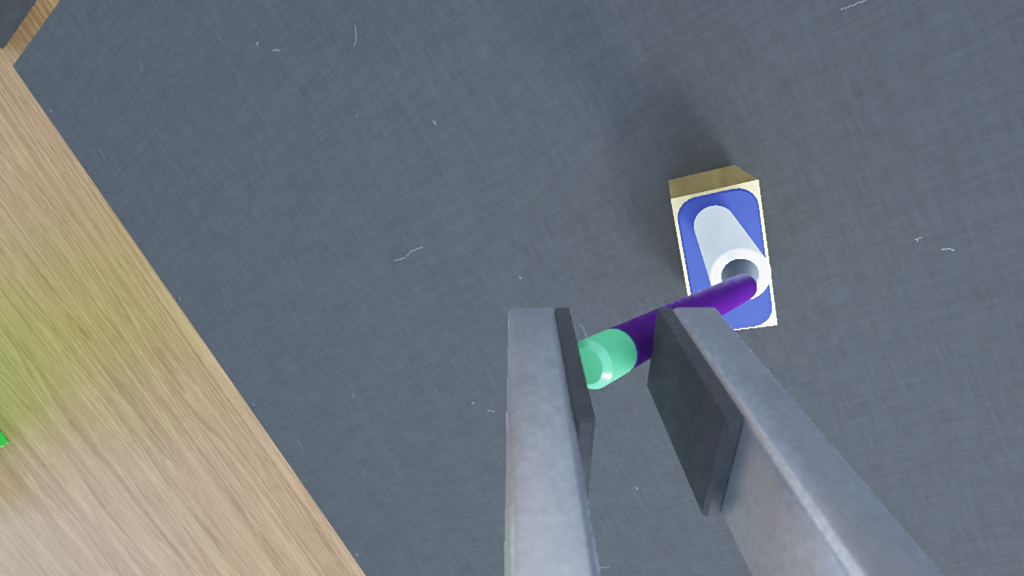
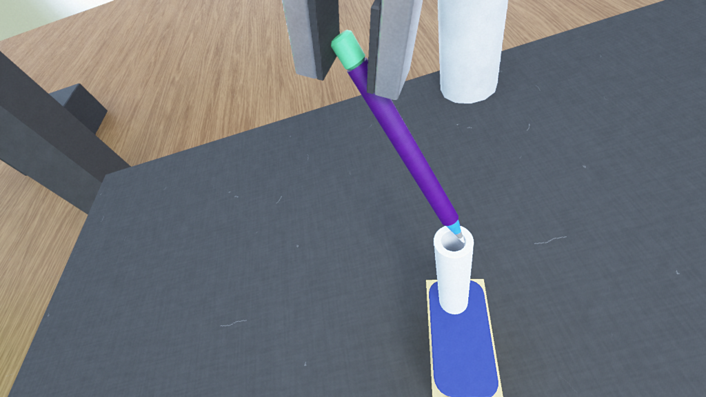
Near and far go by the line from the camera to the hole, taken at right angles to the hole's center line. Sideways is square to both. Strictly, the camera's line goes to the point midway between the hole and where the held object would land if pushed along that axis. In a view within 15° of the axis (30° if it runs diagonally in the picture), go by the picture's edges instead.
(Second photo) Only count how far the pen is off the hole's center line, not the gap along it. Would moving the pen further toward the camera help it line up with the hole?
No

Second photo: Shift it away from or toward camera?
Away

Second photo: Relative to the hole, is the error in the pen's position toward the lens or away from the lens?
Toward the lens

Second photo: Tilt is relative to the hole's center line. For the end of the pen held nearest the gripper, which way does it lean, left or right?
left

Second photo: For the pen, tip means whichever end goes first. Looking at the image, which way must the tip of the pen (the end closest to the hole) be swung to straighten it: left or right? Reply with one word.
left

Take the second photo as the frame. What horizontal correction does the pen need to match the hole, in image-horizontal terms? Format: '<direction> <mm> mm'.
left 4.5 mm

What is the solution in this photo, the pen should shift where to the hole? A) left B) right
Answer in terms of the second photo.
A

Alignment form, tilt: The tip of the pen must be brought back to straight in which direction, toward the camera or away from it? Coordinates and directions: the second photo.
The tip must be brought back 11° away from the camera.
